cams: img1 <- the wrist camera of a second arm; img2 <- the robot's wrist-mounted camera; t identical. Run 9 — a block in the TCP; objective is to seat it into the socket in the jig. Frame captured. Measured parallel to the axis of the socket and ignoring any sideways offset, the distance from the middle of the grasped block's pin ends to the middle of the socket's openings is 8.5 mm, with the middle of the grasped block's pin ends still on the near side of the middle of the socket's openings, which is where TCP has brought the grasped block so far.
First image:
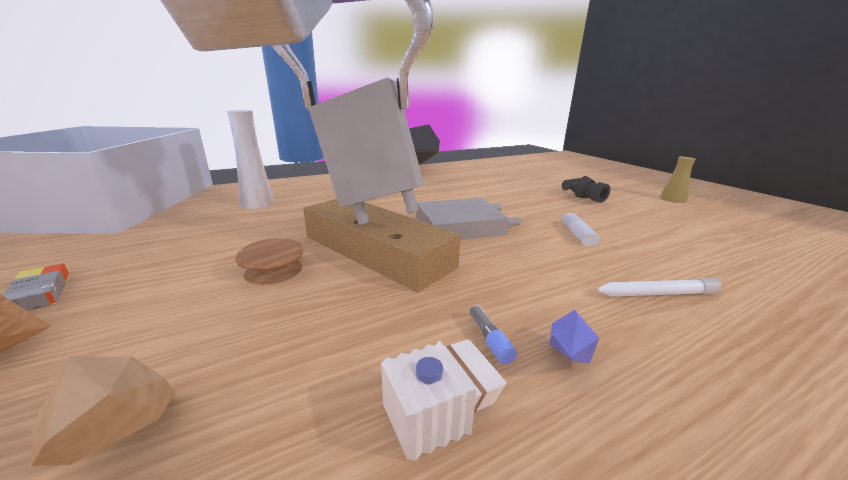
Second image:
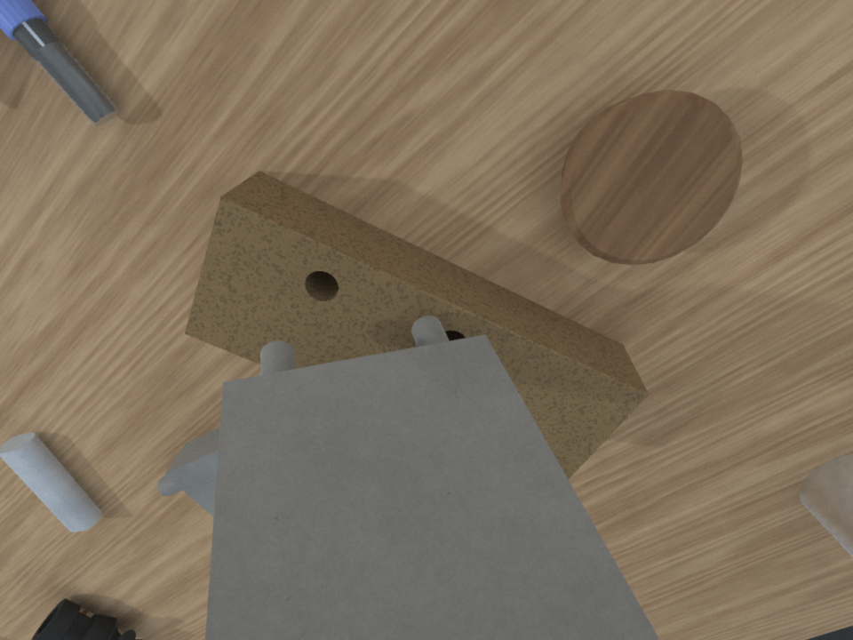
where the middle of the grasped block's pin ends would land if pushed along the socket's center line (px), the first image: (388, 229)
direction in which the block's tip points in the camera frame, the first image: [0.26, 0.95, 0.20]
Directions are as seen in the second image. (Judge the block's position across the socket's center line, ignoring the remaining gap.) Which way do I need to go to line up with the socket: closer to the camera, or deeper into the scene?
Closer to the camera.
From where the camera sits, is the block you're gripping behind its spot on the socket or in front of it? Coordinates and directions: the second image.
Behind
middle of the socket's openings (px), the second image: (388, 315)
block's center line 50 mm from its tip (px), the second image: (395, 511)
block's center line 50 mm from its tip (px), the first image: (367, 147)
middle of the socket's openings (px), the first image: (376, 228)
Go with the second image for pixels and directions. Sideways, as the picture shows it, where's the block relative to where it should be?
Too far left
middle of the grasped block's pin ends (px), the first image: (388, 217)
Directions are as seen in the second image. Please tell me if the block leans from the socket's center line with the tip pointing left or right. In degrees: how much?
left, 21 deg
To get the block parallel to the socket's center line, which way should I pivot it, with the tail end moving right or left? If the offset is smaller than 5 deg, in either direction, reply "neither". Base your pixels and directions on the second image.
left
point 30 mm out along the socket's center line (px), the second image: (370, 384)
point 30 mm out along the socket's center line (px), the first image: (375, 188)
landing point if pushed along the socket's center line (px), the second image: (359, 322)
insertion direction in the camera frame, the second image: [0.06, -0.51, 0.86]
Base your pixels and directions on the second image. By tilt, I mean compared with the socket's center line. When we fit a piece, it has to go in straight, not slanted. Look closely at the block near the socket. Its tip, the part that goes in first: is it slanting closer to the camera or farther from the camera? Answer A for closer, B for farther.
A
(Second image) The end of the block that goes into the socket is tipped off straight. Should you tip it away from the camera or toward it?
away
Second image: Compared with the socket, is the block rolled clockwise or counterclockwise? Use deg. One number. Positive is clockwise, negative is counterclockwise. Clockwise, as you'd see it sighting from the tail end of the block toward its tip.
-26
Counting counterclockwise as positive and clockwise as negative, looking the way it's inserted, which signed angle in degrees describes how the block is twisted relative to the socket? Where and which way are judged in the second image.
26°
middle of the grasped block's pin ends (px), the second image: (353, 338)
